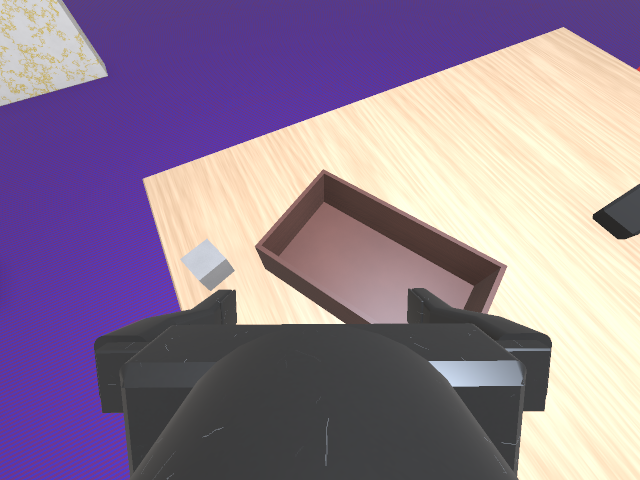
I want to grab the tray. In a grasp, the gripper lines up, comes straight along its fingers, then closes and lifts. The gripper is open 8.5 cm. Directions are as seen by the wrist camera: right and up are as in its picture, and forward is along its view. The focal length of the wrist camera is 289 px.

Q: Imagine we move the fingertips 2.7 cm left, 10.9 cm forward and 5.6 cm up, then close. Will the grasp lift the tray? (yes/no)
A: no

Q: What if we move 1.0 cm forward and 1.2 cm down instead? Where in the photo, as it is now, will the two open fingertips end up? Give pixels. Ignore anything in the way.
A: [241, 324] and [401, 323]

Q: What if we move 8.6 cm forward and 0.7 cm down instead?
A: [267, 290] and [374, 289]

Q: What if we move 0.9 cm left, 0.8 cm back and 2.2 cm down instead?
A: [212, 356] and [393, 355]

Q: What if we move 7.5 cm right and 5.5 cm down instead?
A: [387, 416] and [558, 415]

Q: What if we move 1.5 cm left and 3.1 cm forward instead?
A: [226, 294] and [366, 293]

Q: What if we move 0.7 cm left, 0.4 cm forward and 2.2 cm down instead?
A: [225, 347] and [392, 346]

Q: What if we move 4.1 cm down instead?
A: [236, 388] and [407, 387]

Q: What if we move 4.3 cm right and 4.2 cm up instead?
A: [323, 221] and [494, 220]
